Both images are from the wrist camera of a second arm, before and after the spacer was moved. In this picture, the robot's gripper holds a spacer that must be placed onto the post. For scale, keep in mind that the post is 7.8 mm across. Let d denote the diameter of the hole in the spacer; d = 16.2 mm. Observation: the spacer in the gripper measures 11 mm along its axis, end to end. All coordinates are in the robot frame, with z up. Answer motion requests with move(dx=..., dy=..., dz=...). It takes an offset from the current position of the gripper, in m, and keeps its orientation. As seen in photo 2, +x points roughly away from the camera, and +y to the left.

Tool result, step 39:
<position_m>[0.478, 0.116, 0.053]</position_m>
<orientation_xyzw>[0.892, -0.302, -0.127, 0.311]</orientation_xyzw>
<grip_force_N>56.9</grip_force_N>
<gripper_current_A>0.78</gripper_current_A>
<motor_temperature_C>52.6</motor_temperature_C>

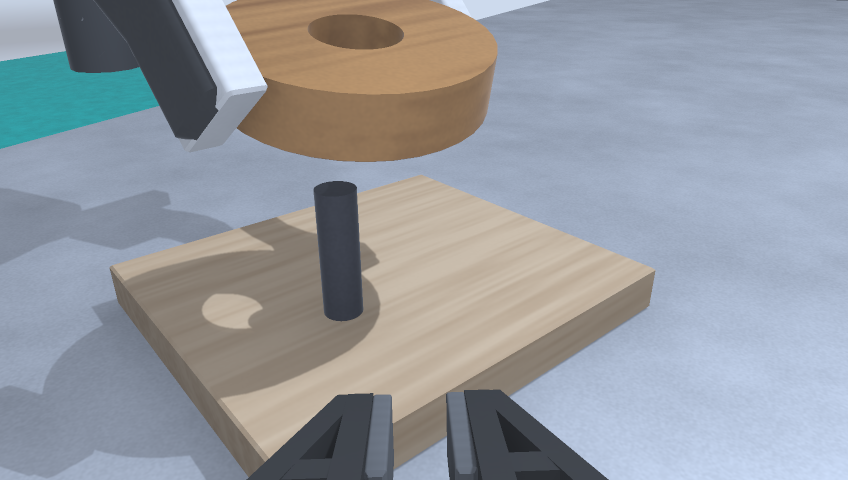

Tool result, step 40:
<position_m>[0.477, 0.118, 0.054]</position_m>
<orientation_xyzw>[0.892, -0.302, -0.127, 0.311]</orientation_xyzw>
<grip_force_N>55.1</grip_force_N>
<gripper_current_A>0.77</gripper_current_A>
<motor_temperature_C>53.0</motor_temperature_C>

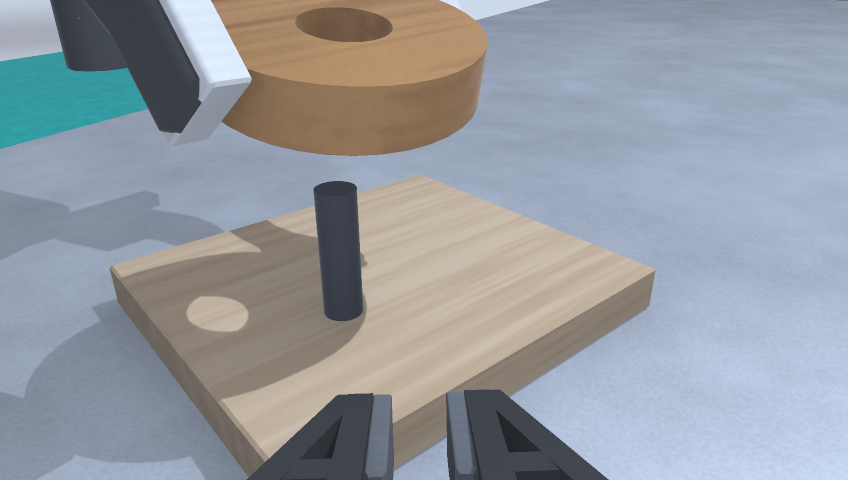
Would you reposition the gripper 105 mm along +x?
move(dx=0.105, dy=0.000, dz=0.000)
